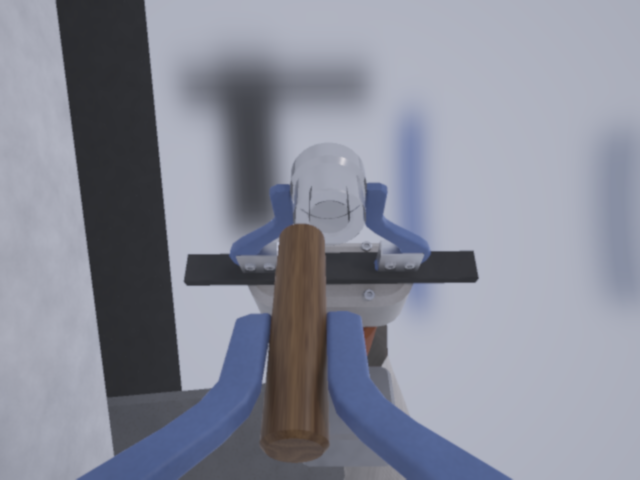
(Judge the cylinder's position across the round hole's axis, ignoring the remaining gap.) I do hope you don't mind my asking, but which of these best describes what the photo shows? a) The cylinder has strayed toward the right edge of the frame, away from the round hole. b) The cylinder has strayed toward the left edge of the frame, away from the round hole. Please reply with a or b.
b
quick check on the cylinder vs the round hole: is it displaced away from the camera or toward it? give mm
toward the camera, 9 mm
